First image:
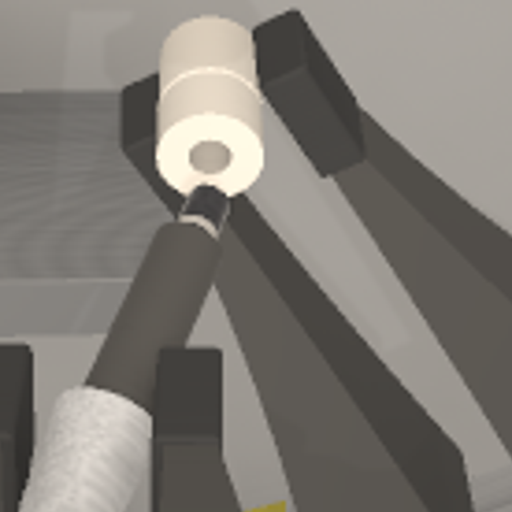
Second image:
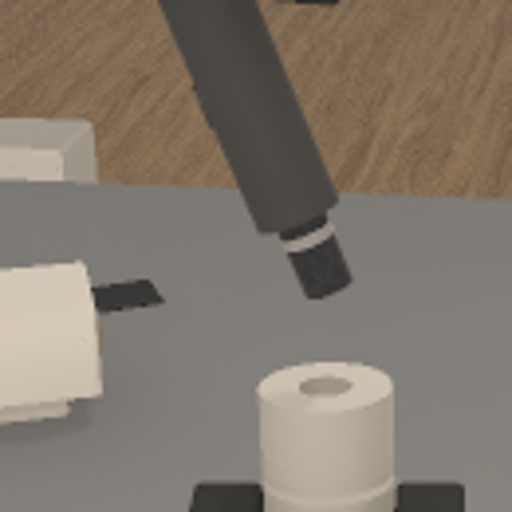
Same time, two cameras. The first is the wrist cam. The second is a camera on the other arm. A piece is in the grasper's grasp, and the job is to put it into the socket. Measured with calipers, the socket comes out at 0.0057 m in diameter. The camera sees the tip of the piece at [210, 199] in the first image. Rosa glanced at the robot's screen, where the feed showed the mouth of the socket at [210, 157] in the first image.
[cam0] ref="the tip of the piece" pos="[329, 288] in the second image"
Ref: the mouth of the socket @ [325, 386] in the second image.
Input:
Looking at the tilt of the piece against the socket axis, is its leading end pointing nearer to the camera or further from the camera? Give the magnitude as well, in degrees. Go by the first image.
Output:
9.2 degrees nearer
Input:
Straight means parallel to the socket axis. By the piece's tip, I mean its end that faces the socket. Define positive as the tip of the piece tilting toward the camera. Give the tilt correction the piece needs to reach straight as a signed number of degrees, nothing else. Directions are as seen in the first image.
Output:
-9.2
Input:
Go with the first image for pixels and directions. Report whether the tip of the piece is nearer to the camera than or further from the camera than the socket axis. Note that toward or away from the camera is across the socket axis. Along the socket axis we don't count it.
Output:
Nearer
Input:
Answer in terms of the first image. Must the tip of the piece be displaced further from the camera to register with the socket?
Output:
Yes
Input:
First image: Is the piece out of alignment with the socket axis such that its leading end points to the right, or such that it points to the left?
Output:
Right
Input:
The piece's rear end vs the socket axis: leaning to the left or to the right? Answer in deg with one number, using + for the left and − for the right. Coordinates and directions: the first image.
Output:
18.4
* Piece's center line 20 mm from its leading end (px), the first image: [157, 316]
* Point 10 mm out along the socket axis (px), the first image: [210, 204]
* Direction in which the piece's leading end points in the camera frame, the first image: [0.31, -0.70, 0.65]
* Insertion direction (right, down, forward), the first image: [-0.01, -0.62, 0.78]
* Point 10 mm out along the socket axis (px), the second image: [322, 296]
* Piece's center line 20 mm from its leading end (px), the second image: [254, 111]
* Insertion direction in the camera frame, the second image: [0.01, 0.94, 0.33]
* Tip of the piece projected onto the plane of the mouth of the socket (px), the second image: [333, 382]
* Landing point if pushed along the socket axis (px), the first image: [210, 149]
